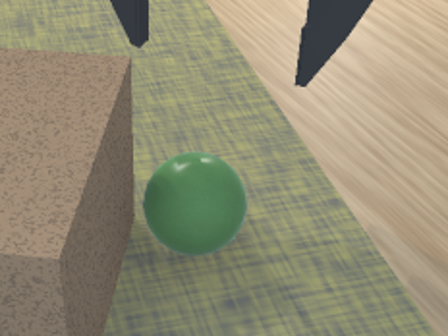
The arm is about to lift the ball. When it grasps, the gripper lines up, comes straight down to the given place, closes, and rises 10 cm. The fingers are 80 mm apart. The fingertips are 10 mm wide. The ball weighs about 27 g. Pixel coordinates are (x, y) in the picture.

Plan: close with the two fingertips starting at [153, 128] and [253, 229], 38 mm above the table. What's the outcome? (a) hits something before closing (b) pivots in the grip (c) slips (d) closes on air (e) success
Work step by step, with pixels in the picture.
Way in: clear.
The fingers overlap it by 6 mm from their tips.
They meet a corner or a slope.
That's too steep for friction to hold.
Answer: c
